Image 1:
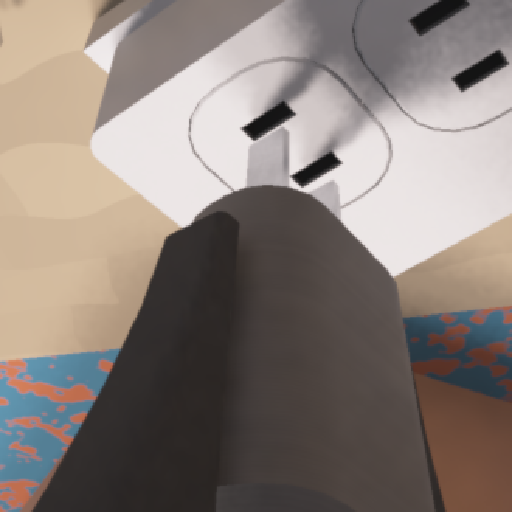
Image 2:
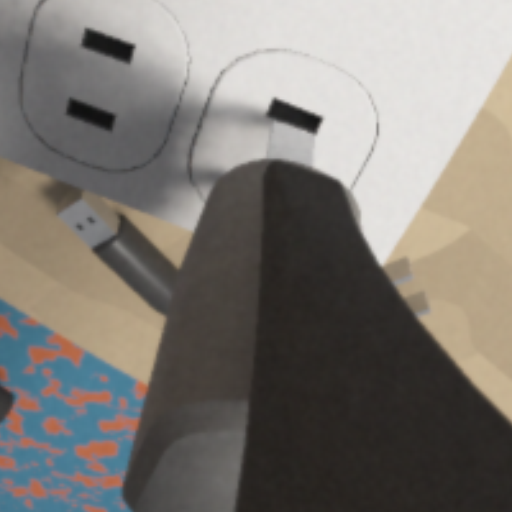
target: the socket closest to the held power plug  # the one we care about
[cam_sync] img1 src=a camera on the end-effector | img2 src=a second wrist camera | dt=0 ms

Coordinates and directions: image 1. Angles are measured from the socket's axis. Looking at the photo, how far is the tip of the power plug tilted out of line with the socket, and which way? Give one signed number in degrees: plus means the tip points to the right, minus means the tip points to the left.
4°
